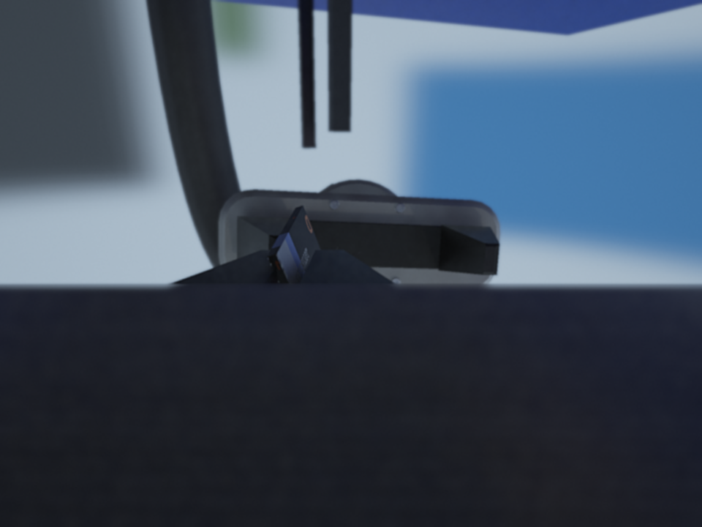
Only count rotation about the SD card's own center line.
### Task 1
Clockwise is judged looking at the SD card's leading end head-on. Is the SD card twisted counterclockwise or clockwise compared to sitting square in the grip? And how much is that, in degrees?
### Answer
18° clockwise

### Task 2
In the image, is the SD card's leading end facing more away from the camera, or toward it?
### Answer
Away
